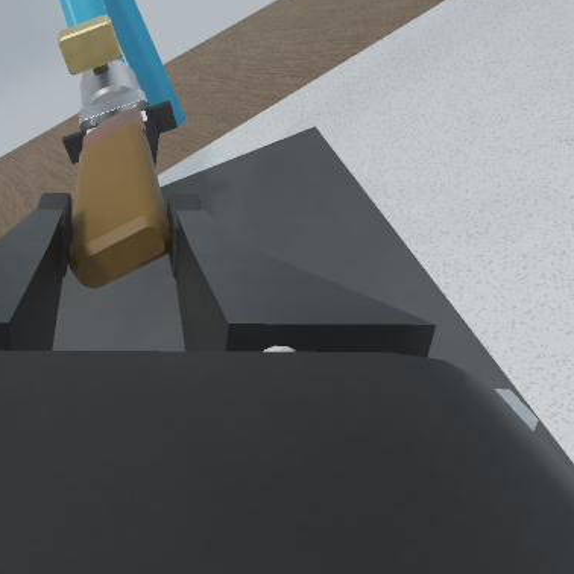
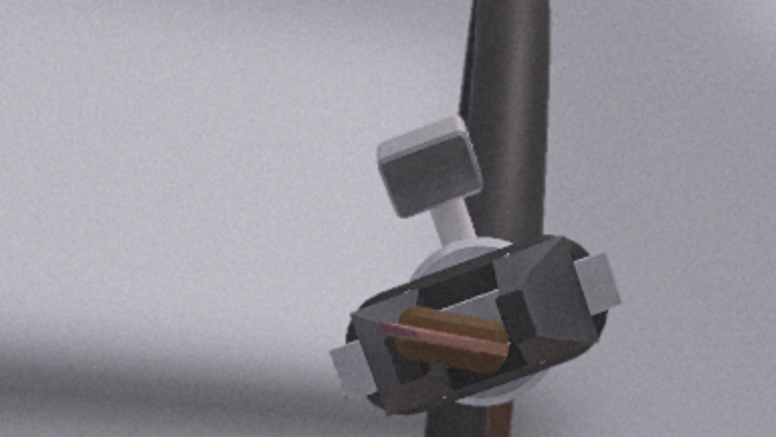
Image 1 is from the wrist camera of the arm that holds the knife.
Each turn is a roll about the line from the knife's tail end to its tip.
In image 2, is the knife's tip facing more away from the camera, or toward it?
toward

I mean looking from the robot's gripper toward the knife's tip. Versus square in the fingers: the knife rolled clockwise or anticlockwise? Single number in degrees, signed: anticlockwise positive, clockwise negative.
30
